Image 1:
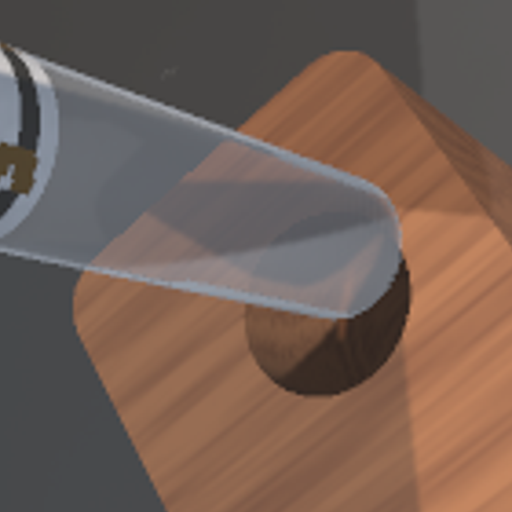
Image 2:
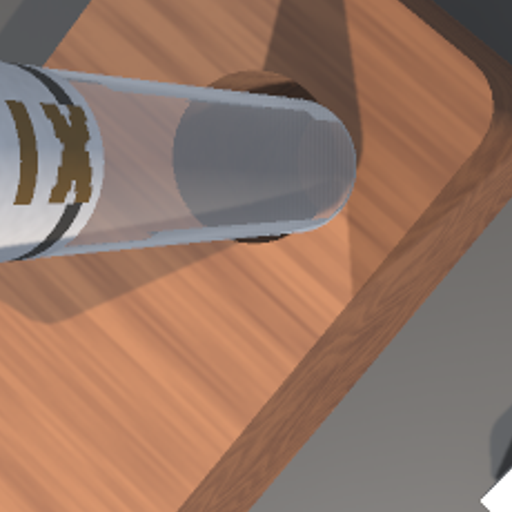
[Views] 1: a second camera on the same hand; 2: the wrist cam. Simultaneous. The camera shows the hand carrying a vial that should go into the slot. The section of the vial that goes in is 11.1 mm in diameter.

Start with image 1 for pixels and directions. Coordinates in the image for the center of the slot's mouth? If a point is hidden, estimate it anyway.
x=324, y=303

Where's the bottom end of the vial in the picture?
x=344, y=248

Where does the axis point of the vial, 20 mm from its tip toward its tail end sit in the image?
x=190, y=205

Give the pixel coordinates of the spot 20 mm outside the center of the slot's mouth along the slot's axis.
x=176, y=236

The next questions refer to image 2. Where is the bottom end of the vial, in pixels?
x=299, y=165

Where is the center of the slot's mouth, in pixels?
x=252, y=157

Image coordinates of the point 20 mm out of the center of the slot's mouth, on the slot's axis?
x=158, y=153

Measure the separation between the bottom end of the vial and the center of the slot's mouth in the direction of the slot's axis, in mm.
0.6 mm

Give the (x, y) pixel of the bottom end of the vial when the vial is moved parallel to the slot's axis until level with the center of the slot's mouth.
x=301, y=166

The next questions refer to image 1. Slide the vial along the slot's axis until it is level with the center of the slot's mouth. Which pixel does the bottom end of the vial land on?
x=348, y=250

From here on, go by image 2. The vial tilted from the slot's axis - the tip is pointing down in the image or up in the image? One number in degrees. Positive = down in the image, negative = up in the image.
-0.2

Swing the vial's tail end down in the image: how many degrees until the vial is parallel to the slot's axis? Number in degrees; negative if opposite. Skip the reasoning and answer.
-0.2

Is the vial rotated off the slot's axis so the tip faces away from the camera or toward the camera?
toward

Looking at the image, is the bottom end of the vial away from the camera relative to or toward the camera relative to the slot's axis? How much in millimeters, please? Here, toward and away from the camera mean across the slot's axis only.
toward, 4.4 mm

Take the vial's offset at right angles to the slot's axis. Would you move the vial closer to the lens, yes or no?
No

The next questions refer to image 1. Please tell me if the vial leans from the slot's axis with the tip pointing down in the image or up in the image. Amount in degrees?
up, 6.1°

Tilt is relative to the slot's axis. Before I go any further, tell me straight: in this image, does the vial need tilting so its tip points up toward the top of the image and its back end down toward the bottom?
No
